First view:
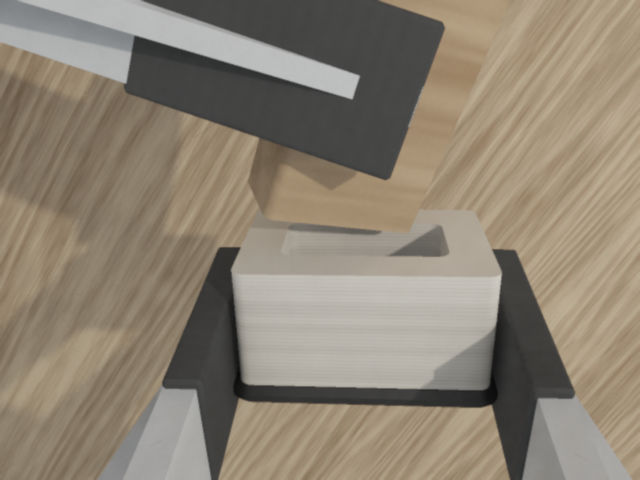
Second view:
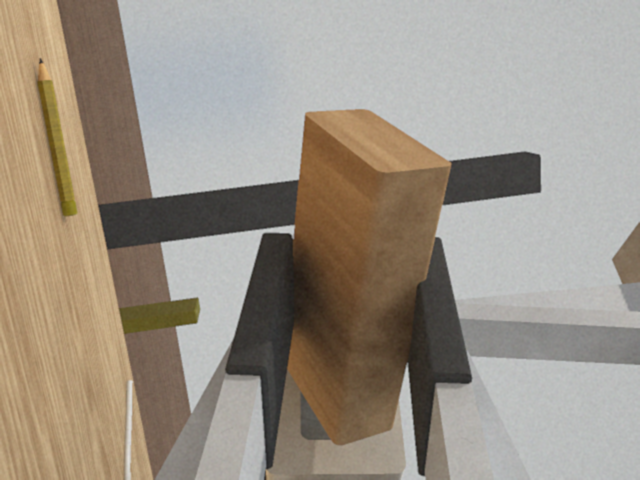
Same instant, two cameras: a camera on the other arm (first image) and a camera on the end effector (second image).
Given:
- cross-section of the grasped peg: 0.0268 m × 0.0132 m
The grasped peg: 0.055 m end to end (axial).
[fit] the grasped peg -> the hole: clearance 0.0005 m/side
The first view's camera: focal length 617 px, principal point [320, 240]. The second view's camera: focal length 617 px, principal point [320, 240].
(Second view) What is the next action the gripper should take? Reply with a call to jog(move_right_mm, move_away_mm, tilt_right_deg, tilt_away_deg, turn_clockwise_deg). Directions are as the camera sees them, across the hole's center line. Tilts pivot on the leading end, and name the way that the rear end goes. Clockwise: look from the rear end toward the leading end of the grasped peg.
jog(-0.6, 5.9, -3, -19, 24)
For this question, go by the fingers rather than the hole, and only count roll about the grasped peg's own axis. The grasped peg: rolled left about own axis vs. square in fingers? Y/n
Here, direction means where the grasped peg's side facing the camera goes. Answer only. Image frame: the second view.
no
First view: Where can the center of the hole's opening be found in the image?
[364, 238]
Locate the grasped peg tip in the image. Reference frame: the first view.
[329, 205]
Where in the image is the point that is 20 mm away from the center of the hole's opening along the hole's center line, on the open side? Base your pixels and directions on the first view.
[365, 123]
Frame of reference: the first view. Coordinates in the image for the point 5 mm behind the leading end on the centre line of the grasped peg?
[338, 180]
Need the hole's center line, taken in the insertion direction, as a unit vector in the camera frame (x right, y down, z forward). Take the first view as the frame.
[0.02, 0.92, 0.40]
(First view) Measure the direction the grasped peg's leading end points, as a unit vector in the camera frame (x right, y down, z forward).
[-0.30, 0.83, 0.48]
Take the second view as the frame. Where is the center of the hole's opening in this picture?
[332, 379]
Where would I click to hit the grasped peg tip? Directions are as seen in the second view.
[334, 390]
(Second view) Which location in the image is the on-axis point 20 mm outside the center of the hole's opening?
[337, 328]
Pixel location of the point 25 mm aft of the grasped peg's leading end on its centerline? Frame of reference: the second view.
[349, 290]
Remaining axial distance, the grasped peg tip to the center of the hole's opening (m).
0.0060 m
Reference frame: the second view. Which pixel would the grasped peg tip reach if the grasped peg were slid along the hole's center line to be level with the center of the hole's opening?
[333, 404]
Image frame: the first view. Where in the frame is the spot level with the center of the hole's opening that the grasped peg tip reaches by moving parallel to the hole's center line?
[330, 238]
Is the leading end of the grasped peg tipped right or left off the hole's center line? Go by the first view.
left
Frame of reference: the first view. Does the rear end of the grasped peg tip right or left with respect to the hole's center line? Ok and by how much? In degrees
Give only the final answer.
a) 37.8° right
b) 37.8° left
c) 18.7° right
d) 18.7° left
c
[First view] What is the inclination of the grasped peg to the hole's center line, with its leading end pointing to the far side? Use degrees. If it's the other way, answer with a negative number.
5.6
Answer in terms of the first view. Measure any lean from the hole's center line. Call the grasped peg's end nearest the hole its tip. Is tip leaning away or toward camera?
away
